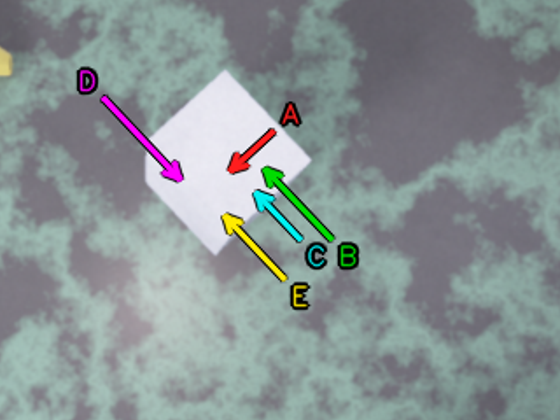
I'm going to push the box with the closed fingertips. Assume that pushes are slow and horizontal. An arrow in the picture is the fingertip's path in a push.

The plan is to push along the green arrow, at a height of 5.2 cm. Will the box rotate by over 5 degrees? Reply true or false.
true
